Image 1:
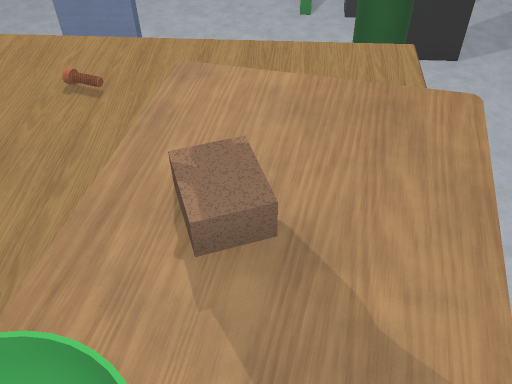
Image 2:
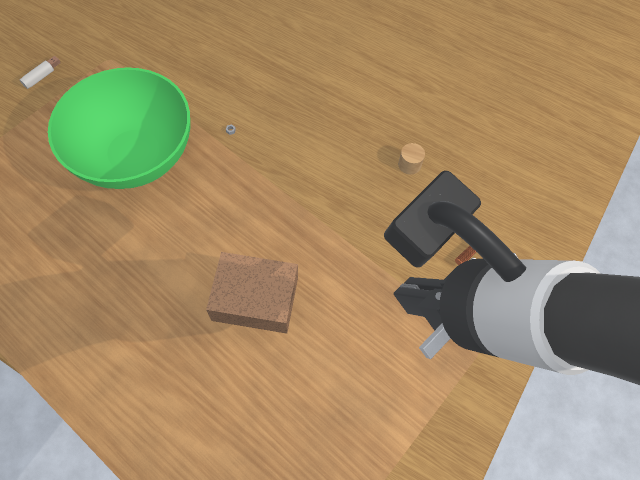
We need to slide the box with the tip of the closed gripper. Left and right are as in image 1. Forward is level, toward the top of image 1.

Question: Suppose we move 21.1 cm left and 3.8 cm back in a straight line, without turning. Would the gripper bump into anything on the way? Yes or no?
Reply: No
